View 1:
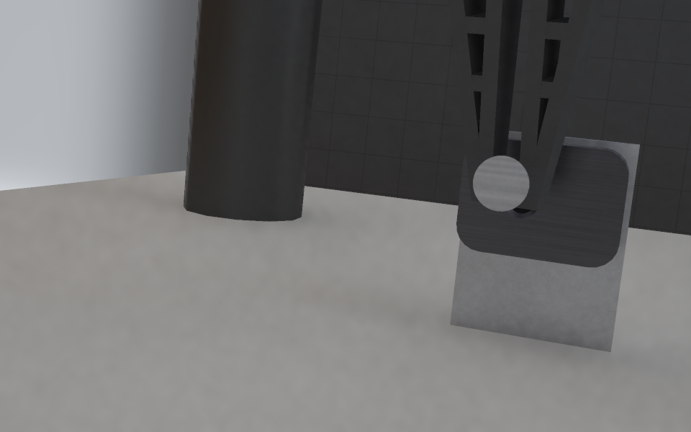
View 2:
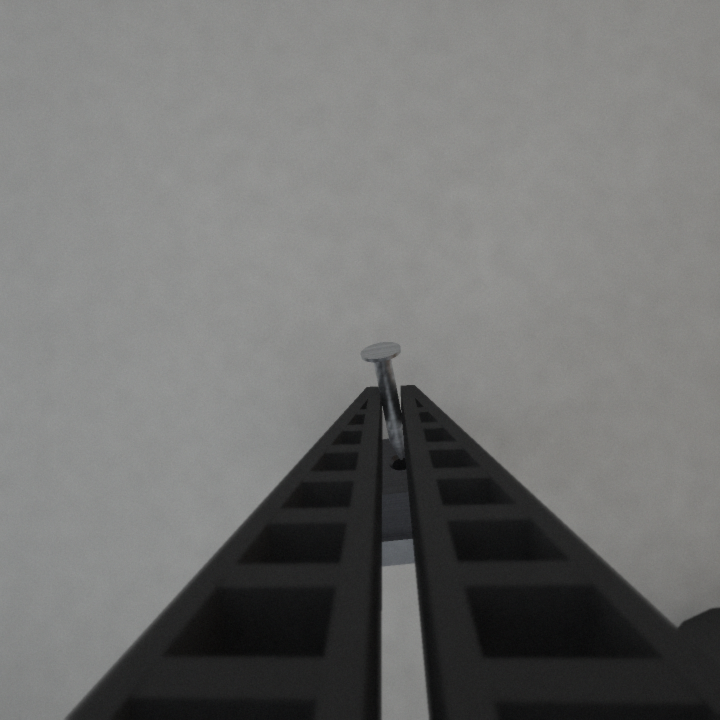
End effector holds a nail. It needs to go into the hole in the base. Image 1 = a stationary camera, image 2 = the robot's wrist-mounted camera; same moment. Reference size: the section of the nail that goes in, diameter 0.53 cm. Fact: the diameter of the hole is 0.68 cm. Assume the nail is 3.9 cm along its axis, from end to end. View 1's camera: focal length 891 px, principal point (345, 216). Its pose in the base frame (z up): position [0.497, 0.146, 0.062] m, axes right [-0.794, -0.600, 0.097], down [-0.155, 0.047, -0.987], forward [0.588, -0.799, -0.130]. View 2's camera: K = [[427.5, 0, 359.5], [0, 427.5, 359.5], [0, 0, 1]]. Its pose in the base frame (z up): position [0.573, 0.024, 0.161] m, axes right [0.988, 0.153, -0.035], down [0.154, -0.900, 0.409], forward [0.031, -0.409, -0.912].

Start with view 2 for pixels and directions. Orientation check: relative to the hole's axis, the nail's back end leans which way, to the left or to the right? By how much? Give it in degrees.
Left, 0.9 deg
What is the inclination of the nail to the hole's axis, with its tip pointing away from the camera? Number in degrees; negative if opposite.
-0.1
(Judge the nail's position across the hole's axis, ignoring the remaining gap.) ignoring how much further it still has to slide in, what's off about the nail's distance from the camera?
it's too close
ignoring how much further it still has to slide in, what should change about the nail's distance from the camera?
make it farther
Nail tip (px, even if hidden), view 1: (520, 173)
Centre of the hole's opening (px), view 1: (521, 200)
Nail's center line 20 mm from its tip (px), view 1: (511, 178)
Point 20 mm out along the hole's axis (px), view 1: (511, 207)
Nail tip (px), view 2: (401, 459)
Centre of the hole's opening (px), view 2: (401, 461)
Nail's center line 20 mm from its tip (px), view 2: (391, 406)
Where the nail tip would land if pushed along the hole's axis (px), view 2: (404, 475)
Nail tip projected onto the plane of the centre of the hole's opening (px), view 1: (523, 172)
